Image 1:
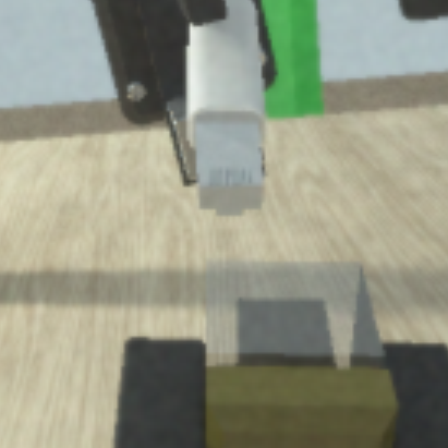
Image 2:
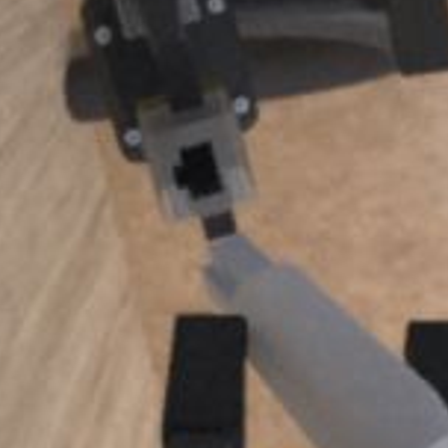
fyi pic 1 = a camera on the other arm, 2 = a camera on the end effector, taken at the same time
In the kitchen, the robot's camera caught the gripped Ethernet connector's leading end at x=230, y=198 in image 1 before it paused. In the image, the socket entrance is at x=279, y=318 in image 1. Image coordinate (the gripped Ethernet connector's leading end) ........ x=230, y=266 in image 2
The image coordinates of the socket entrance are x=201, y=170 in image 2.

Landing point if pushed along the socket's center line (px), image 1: x=235, y=316
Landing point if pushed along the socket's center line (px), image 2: x=209, y=196
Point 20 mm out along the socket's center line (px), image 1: x=269, y=226
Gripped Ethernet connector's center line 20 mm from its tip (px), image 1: x=226, y=113
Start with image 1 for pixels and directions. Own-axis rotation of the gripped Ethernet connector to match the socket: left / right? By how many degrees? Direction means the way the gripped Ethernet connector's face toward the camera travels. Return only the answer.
1 degree right
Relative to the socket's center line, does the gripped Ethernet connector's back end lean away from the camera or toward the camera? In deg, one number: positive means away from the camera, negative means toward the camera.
-16
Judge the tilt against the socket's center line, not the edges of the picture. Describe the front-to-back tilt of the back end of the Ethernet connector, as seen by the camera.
Leaning toward the camera
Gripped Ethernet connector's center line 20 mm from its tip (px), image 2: x=285, y=326
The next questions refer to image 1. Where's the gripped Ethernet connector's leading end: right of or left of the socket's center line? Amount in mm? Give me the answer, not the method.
6.3 mm left
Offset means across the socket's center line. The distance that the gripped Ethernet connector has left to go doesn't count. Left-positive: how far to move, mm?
-6.3 mm
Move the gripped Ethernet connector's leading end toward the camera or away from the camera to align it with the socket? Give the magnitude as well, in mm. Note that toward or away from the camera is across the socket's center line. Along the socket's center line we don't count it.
0.9 mm away
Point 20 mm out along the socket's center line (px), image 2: x=214, y=216
